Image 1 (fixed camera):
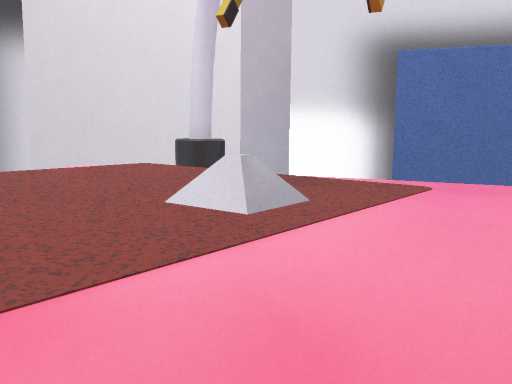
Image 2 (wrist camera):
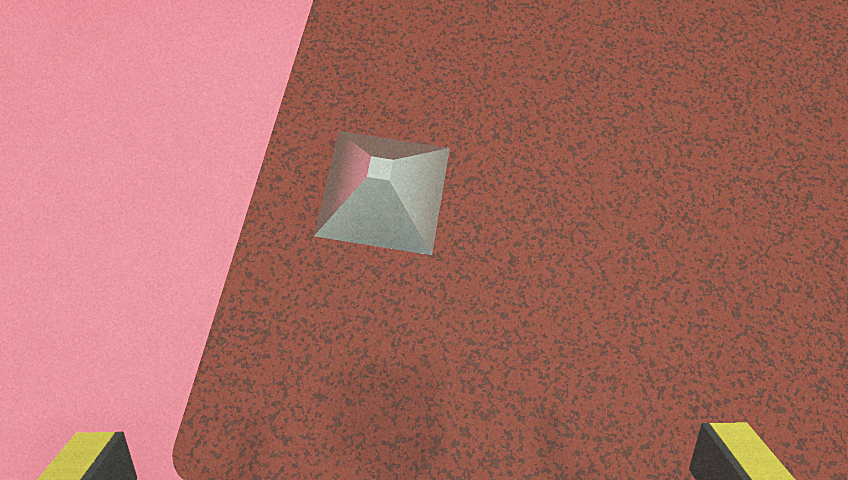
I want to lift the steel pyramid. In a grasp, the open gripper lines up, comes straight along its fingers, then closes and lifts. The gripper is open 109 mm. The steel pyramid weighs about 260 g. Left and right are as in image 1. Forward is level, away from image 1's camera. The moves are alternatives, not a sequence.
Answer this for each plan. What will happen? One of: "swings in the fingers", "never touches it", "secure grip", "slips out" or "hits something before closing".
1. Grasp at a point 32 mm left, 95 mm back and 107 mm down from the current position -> slips out
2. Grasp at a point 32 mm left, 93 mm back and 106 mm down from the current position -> slips out
